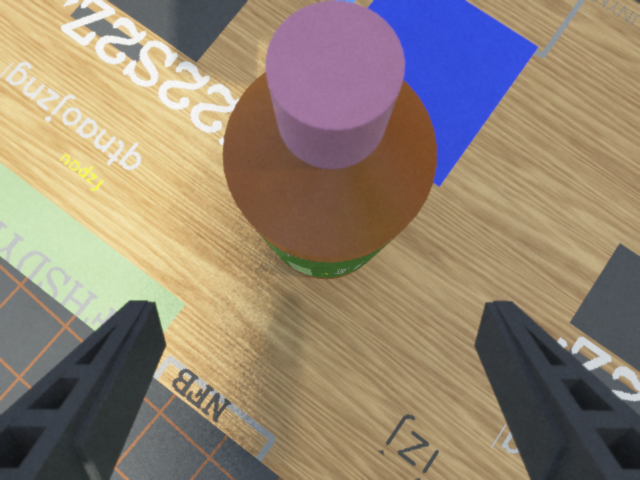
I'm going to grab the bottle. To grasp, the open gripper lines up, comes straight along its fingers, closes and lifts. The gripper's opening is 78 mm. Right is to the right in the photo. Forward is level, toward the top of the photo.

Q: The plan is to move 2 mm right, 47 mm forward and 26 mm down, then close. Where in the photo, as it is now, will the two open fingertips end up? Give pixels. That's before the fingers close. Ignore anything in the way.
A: (205, 172) and (447, 172)

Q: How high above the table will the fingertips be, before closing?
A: 108 mm

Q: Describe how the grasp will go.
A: It's held firmly, and lifts cleanly.

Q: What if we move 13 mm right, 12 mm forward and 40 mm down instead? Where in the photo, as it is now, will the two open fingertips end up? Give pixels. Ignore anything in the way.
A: (245, 282) and (472, 283)

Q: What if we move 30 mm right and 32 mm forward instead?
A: (286, 197) and (589, 197)

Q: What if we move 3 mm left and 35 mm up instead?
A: (64, 332) and (538, 333)

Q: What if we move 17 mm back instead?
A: (158, 395) and (482, 395)
